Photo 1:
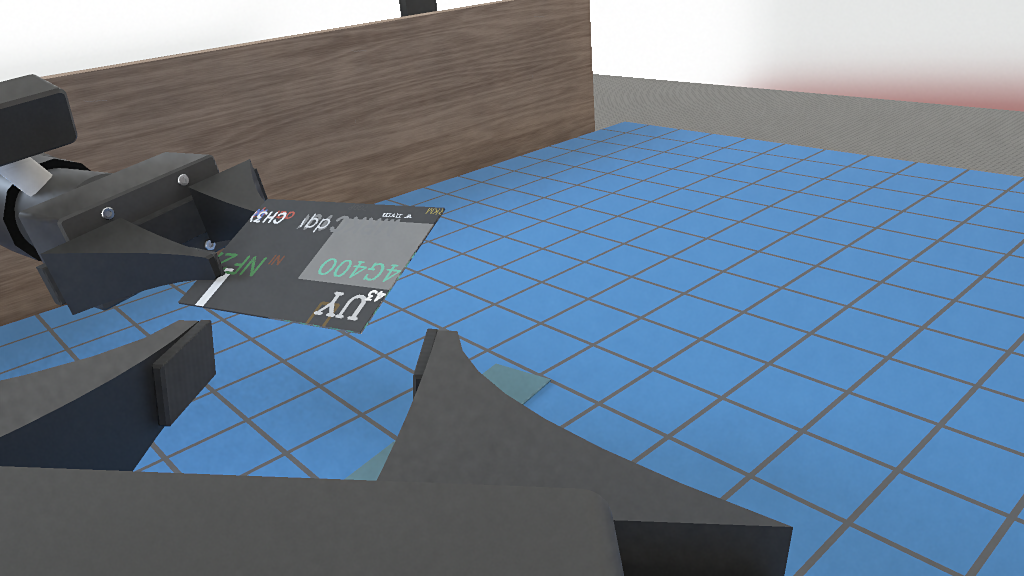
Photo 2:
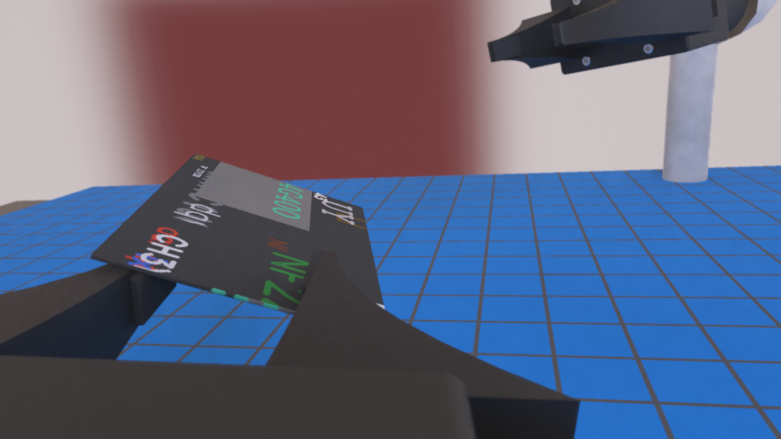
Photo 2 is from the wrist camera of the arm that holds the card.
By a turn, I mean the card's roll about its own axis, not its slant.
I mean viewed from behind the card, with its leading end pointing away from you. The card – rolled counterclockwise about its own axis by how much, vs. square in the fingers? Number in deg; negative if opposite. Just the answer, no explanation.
-18.1
